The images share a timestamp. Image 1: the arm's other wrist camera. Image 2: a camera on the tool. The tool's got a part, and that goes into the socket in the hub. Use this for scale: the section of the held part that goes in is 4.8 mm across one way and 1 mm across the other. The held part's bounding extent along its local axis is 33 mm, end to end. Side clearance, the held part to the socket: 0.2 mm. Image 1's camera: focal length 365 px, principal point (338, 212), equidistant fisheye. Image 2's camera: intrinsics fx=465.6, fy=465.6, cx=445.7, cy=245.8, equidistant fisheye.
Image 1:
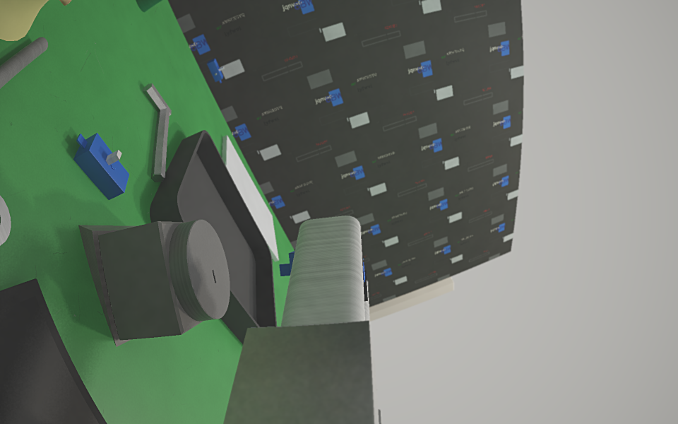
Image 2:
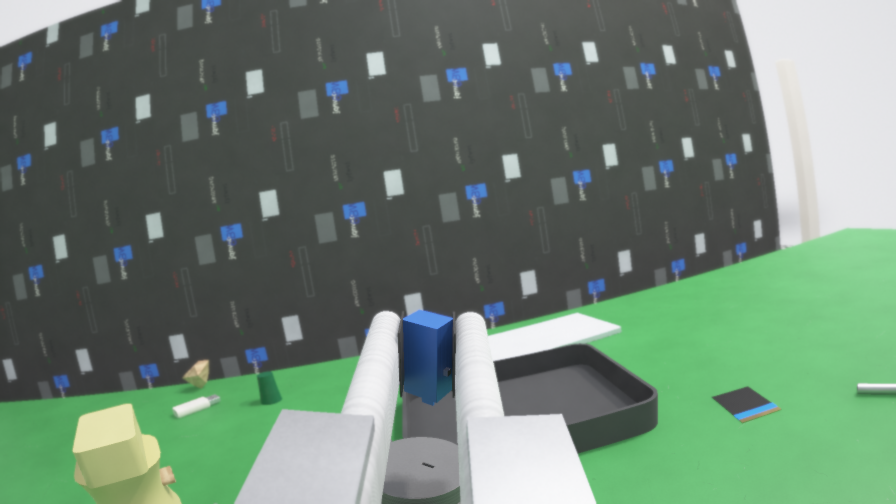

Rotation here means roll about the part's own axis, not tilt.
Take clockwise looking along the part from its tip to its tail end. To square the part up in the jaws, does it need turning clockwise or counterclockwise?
clockwise

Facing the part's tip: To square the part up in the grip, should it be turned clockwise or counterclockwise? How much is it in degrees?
31.7 degrees clockwise

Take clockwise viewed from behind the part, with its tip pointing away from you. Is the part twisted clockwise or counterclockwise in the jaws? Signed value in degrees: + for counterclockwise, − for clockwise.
-31.7
